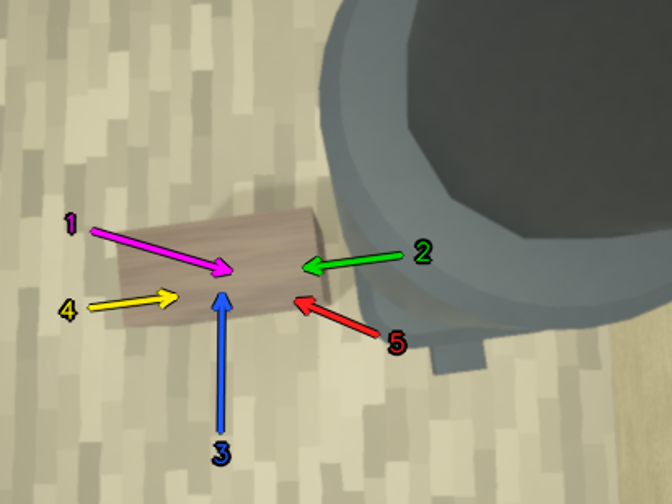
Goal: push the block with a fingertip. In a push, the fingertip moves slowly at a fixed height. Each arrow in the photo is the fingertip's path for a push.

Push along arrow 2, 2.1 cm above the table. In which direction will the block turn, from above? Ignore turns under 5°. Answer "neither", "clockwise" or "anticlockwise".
neither

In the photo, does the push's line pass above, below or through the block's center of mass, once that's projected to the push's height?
Through it

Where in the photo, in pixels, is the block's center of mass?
(237, 273)

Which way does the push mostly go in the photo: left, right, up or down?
left

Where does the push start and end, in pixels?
From (400, 255) to (306, 267)
